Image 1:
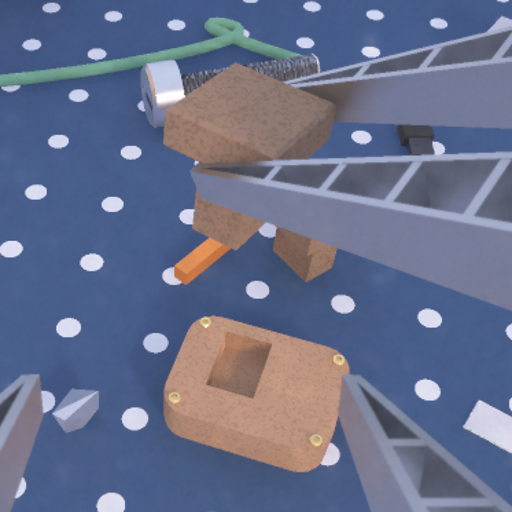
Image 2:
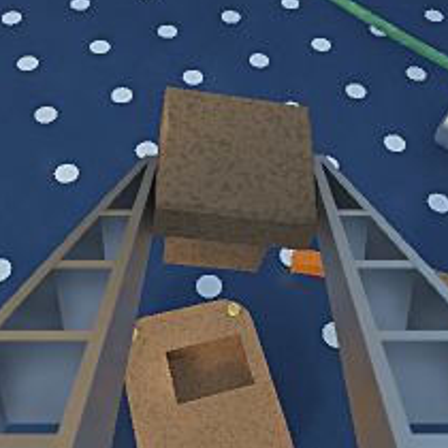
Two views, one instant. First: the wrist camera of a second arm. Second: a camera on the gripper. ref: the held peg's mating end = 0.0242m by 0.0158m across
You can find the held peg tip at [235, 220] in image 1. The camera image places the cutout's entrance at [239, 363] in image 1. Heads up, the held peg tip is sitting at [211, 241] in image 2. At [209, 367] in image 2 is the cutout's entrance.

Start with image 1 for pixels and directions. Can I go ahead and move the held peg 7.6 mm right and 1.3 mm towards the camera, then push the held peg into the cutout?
Not yet. Swing the held peg's top 3 deg left and 7 deg towards the camera, pivoting on its tip. Turn it 16 deg counterclockwise, as seen from its top. Then make that move, and push it straight in.
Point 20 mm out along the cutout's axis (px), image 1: [244, 332]
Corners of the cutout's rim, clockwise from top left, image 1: [226, 331], [272, 343], [253, 398], [205, 384]
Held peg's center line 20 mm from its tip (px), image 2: [225, 196]
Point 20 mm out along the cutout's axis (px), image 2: [211, 345]
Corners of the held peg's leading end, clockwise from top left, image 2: [166, 211], [255, 221], [256, 272], [163, 262]
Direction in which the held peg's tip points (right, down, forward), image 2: [-0.20, 0.59, 0.78]
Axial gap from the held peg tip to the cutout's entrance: 73.1 mm
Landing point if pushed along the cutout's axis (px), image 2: [203, 347]
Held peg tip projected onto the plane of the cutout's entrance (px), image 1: [220, 359]
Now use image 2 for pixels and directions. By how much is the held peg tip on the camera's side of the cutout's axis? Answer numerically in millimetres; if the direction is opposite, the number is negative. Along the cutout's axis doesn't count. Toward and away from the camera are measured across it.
-7.2
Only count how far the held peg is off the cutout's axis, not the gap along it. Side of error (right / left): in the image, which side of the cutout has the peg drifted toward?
Left
